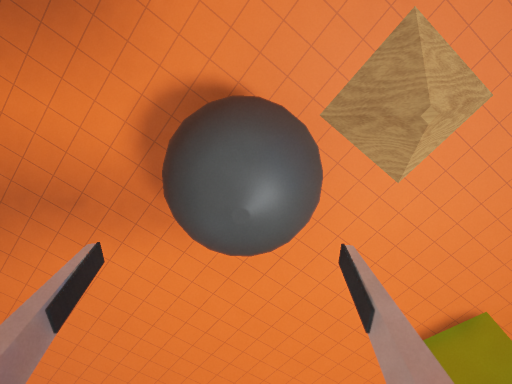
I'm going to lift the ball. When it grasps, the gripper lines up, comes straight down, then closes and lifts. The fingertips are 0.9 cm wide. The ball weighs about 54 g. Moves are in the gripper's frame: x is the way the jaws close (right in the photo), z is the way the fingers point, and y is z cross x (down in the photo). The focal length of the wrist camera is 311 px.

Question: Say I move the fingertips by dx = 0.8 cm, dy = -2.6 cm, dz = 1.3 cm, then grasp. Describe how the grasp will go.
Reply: It's held firmly, and lifts cleanly.

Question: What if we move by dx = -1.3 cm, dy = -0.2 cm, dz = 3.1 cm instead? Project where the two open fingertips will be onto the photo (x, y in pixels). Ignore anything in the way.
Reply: (102, 205) and (294, 207)

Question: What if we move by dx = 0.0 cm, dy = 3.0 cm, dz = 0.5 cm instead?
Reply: (121, 302) and (327, 303)
